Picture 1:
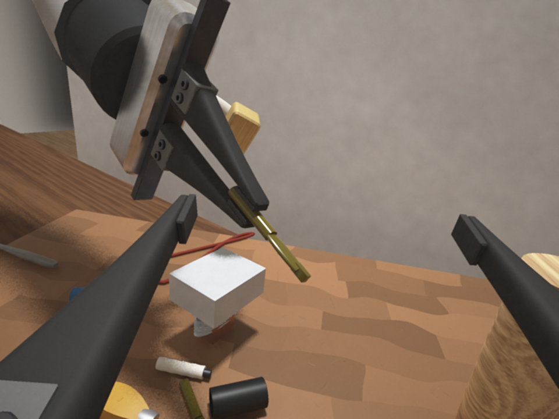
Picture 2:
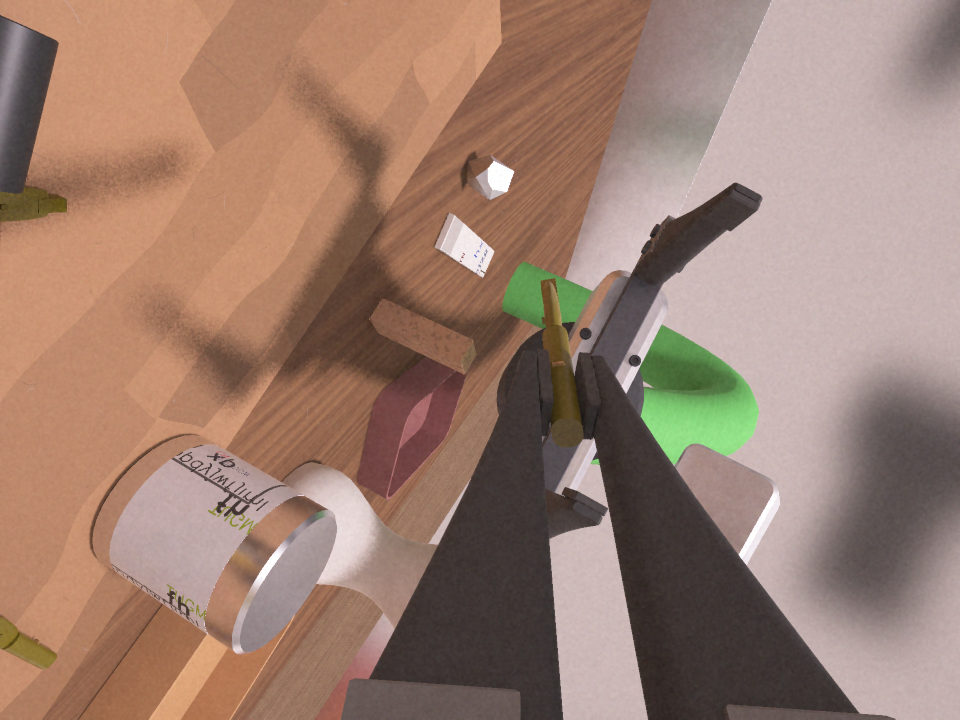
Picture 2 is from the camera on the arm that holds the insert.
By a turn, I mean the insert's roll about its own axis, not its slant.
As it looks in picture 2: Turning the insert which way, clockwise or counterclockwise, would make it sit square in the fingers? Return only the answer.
Clockwise
